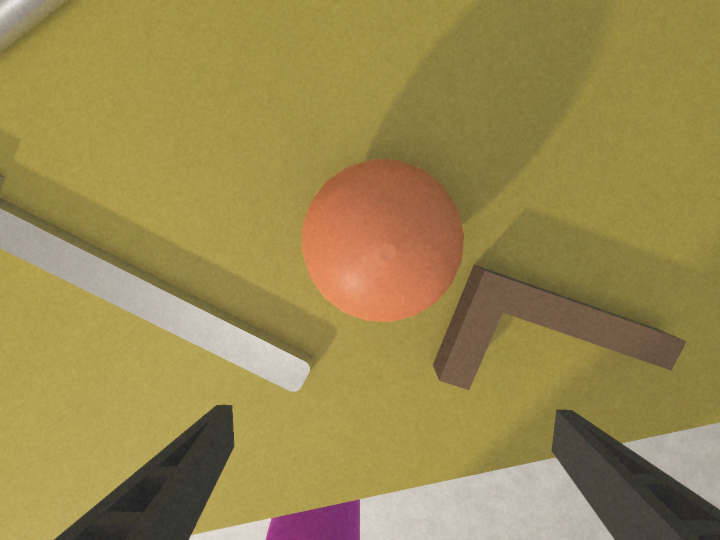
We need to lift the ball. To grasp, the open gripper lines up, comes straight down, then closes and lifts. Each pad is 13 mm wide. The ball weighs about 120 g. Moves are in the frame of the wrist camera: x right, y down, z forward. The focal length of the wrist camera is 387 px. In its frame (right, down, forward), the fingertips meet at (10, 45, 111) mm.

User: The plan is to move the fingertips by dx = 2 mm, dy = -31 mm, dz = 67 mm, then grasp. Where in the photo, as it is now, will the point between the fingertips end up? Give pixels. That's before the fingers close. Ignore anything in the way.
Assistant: (384, 300)

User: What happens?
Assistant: It slips out of the fingers as they lift.
